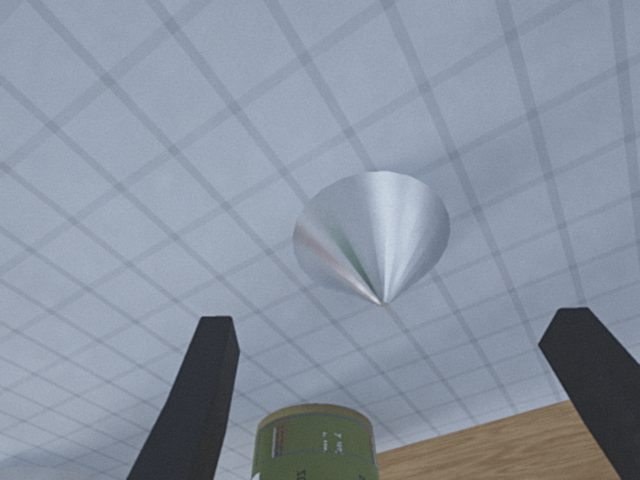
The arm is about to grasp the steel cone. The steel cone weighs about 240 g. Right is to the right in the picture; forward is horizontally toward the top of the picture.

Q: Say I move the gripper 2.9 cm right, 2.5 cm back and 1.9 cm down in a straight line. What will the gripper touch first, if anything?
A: Nothing
